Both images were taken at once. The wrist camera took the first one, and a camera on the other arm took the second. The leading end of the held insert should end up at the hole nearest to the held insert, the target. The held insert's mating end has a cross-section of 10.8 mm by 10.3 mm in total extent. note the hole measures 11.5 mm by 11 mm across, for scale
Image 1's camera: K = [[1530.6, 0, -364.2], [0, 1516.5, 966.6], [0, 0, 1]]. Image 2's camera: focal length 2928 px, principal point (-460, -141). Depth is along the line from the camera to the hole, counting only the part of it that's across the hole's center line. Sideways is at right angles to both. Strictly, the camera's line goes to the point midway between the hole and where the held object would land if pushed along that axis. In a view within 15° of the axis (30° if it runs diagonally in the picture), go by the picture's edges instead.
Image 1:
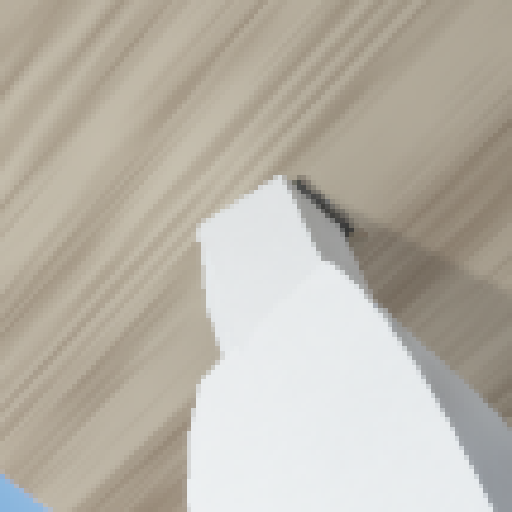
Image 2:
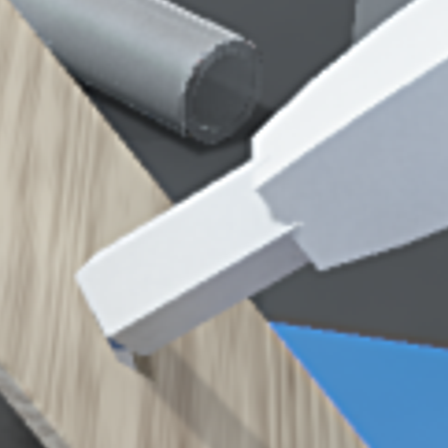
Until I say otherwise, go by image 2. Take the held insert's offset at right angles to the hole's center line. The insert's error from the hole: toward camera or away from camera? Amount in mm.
Toward camera, 1 mm.
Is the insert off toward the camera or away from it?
toward
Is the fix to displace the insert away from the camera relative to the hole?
Yes
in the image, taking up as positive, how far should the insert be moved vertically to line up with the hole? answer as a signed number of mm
-2 mm
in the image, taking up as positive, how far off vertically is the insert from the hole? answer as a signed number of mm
+2 mm
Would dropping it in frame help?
Yes
